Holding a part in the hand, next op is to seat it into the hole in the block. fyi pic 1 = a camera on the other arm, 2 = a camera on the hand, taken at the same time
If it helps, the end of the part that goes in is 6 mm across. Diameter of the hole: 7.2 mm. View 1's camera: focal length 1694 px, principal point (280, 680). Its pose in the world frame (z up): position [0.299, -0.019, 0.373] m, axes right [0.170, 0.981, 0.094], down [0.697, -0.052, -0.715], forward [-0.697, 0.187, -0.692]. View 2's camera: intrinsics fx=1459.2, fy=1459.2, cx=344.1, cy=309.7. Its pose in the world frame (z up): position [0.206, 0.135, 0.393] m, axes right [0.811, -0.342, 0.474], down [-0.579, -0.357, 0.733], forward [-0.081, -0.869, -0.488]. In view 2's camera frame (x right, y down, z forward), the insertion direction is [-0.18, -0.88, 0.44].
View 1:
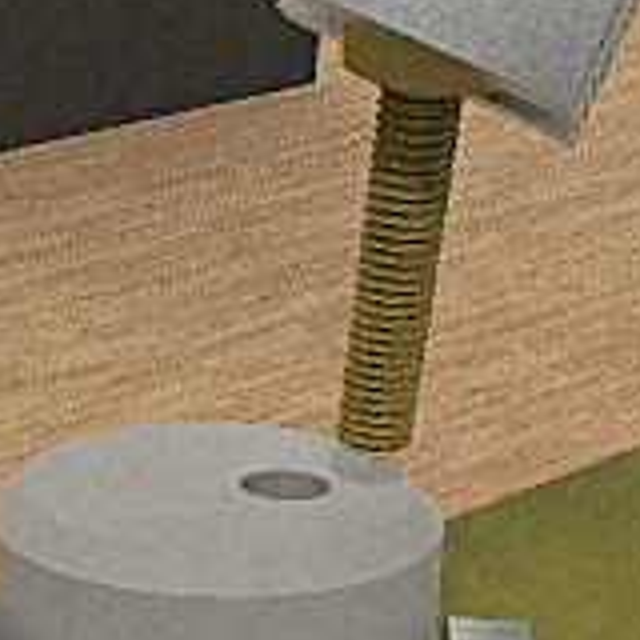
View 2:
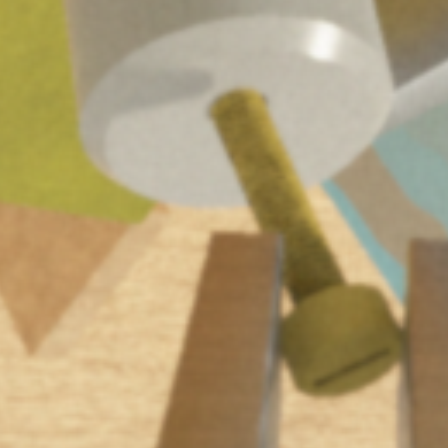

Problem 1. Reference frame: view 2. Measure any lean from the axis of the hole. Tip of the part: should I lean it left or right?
Right.

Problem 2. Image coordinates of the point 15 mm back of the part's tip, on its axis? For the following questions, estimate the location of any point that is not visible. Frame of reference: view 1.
(399, 255)

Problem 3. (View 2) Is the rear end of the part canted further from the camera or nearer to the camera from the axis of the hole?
nearer

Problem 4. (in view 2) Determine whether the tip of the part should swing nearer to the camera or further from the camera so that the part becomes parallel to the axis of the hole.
nearer

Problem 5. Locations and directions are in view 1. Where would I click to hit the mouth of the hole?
(285, 485)

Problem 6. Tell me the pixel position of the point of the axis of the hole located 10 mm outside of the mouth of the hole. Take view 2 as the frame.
(251, 185)

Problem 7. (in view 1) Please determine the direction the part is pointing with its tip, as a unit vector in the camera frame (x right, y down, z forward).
[-0.09, 0.80, 0.59]

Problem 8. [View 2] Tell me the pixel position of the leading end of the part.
(235, 105)

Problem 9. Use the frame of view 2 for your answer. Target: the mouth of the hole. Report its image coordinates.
(237, 109)

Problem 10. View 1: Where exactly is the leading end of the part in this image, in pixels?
(373, 440)

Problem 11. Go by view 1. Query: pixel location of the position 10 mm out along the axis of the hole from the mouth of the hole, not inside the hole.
(290, 359)

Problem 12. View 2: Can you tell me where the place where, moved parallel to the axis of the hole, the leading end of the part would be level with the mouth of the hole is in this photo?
(229, 73)

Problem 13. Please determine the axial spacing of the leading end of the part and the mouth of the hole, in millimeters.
4 mm

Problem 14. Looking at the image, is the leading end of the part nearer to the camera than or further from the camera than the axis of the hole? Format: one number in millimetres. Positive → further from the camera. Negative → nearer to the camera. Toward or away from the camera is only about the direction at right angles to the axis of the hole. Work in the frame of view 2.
-7

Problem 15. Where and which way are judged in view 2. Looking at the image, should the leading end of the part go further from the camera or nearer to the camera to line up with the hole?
further

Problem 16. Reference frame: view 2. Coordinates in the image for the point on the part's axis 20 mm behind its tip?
(301, 253)

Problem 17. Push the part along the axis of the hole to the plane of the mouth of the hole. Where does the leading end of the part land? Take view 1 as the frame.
(370, 491)
